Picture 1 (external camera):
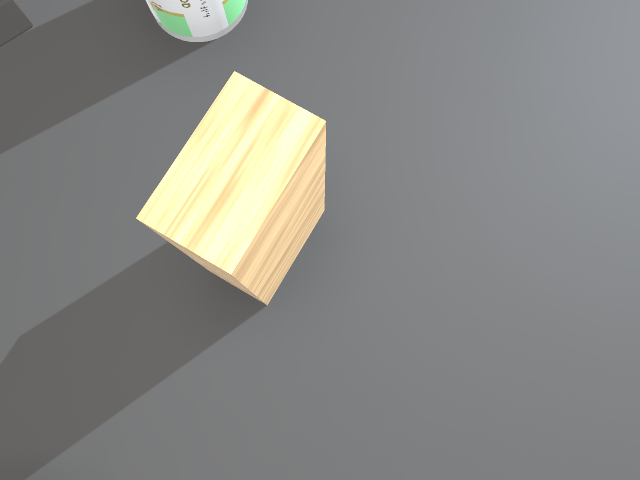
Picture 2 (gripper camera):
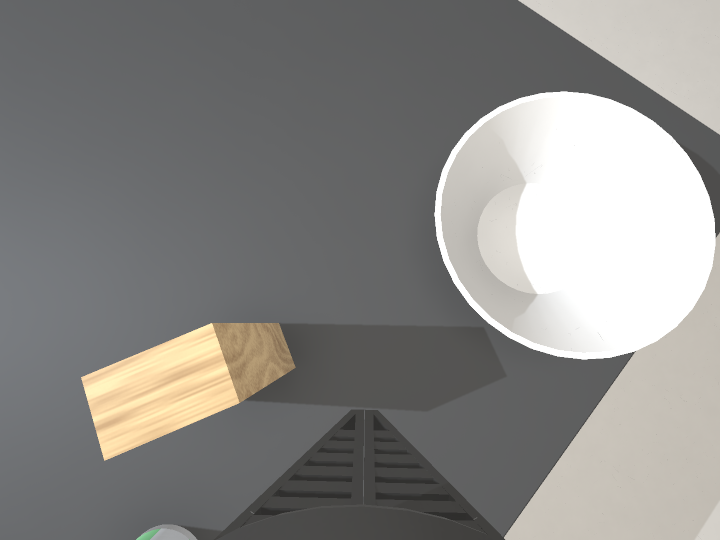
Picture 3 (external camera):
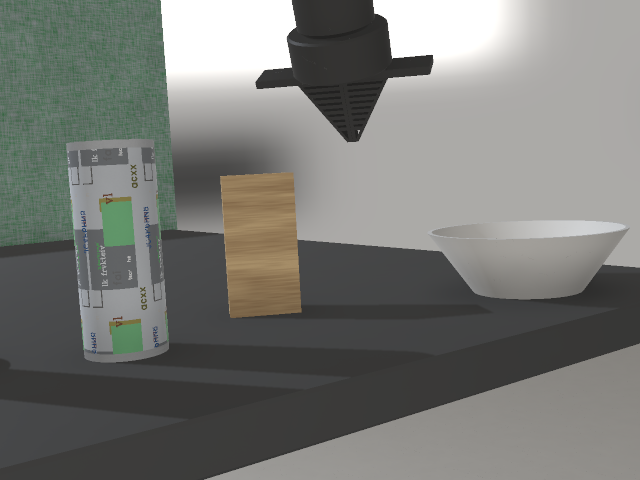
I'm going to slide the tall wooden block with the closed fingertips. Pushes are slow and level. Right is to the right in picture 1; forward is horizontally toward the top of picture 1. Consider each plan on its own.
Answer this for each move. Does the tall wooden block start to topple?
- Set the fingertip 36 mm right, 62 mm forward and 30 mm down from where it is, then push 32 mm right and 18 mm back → Yes.
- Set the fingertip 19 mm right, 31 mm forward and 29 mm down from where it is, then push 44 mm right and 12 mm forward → Yes.
